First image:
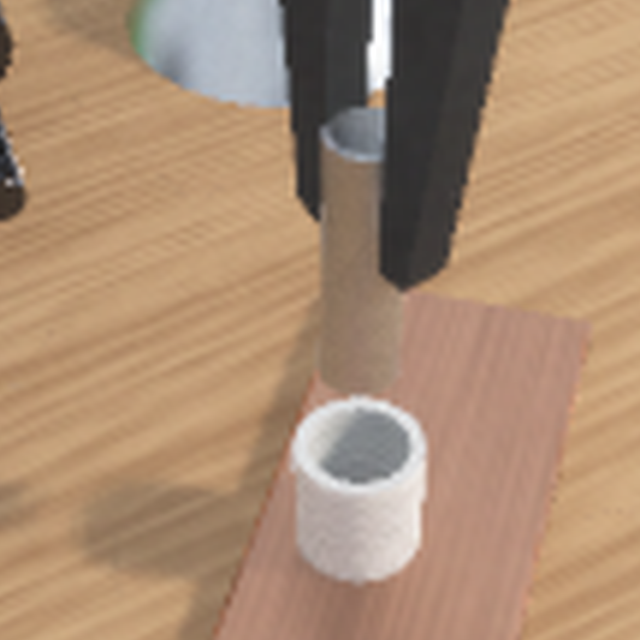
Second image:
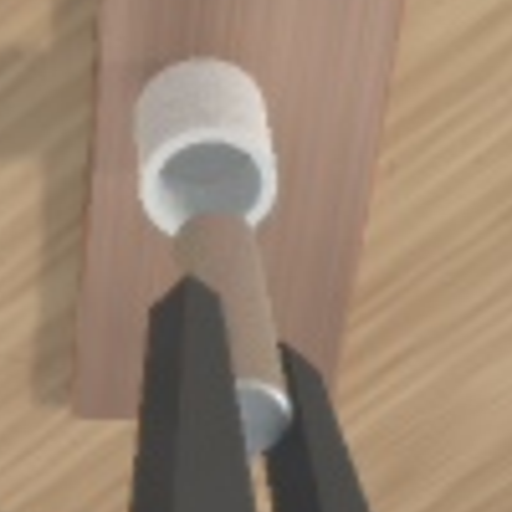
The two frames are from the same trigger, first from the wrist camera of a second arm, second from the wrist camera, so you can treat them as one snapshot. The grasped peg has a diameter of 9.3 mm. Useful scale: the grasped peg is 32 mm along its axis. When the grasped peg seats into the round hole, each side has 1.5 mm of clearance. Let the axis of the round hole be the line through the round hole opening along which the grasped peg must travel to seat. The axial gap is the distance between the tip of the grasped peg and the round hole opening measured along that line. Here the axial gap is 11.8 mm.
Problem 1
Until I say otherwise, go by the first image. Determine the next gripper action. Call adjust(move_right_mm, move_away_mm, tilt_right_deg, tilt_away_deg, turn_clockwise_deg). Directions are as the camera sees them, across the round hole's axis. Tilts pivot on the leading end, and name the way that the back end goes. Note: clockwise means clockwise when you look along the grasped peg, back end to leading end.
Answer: adjust(0.3, -0.3, -1, -2, 0)
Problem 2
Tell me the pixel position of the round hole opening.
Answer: (359, 445)
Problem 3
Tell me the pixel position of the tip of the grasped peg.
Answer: (358, 371)
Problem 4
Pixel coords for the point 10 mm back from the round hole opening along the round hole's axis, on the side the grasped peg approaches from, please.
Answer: (361, 384)
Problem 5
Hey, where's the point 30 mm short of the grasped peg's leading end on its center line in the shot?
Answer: (368, 148)
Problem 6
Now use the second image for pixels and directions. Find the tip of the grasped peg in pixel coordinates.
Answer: (213, 243)
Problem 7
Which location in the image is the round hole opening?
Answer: (208, 186)
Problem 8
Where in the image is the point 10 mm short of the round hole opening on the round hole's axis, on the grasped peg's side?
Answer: (215, 235)
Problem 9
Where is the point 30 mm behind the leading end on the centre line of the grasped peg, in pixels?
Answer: (240, 408)
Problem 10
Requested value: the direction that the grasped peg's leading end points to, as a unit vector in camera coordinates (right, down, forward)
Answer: [0.00, -0.56, 0.83]
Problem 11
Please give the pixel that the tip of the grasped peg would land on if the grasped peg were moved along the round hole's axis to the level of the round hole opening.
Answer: (205, 185)
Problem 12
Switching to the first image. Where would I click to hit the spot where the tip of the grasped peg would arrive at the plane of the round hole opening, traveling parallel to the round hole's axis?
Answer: (357, 443)
